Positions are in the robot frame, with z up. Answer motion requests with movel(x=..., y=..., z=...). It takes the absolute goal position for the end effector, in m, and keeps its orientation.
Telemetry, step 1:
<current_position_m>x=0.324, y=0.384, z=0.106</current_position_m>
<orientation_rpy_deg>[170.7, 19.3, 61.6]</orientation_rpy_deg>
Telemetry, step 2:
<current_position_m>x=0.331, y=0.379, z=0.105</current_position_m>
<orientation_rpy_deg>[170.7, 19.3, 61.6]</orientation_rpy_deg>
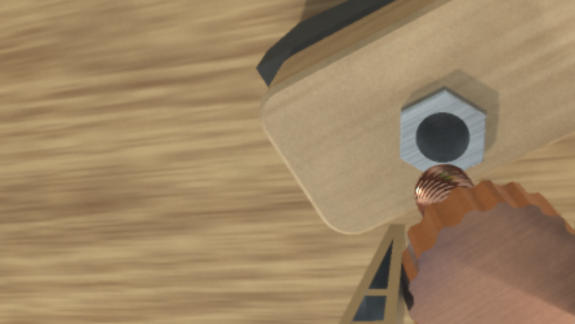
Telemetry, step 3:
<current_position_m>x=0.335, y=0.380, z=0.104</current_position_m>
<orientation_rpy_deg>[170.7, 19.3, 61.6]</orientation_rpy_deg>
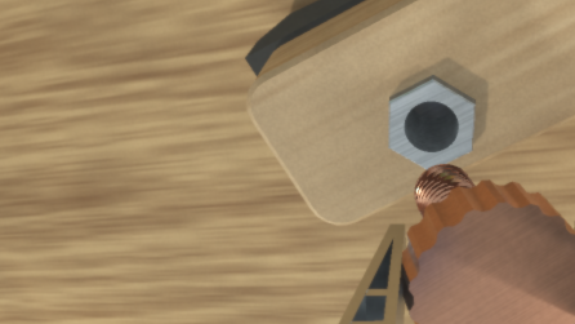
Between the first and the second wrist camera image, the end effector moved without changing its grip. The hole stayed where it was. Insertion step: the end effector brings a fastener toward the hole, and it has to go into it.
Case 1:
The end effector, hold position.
movel(x=0.335, y=0.380, z=0.104)
